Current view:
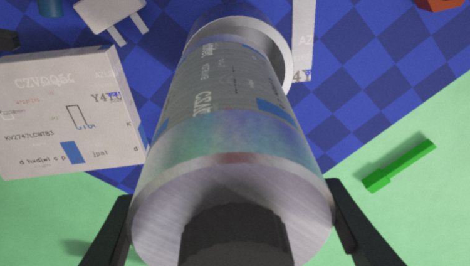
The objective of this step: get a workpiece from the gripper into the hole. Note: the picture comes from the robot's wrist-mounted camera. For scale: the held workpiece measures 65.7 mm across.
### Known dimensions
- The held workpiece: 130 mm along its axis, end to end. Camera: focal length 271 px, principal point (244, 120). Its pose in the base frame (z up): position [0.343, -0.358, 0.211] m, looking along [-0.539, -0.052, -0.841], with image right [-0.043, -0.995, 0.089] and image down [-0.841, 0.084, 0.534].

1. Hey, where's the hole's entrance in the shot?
(237, 75)
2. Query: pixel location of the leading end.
(225, 82)
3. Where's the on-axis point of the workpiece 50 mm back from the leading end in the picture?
(227, 121)
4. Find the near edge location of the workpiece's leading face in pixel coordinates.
(218, 36)
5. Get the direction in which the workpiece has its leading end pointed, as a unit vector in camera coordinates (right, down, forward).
[-0.08, -0.53, 0.84]
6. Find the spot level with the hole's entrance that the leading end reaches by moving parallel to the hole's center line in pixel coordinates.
(224, 73)
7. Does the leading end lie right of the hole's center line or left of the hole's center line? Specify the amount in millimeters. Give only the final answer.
left, 9.3 mm
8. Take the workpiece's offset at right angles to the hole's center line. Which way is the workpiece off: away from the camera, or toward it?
toward
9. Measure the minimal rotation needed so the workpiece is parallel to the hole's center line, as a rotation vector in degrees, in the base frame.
[0, 0, 0]
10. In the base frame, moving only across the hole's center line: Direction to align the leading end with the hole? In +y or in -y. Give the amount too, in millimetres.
-y, 9.4 mm
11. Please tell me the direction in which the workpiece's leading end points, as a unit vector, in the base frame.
[0.00, -0.01, -1.00]
